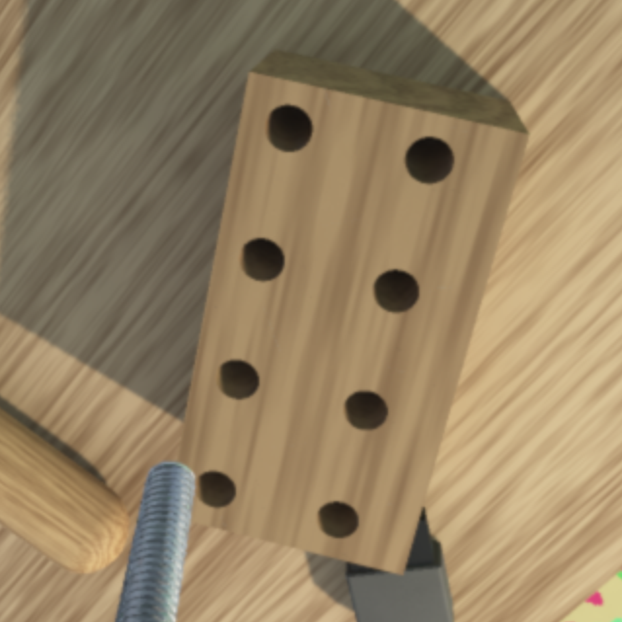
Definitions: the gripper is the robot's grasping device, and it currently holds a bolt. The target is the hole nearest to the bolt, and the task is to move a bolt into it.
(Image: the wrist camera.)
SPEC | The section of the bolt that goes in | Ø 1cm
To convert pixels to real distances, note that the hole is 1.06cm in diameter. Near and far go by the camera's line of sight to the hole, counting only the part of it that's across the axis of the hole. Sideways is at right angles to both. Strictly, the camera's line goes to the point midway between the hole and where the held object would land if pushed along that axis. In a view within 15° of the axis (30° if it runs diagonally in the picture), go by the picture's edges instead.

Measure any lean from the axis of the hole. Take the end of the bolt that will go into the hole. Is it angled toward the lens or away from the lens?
Toward the lens
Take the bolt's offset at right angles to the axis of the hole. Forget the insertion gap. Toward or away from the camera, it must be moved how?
Toward the camera
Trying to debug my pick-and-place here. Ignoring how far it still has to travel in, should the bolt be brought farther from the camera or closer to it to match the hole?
Closer
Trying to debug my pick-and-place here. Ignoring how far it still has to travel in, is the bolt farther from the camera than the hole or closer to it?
Farther
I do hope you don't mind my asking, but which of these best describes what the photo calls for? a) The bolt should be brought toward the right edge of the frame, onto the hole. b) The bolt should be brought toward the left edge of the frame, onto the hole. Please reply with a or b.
a
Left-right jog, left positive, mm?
-5.1 mm
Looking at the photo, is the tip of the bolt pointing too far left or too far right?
It's pointing too far left.
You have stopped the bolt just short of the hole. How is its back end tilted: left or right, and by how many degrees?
Right, 9°
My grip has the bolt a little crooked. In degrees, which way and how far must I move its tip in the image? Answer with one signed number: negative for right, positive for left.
-9°
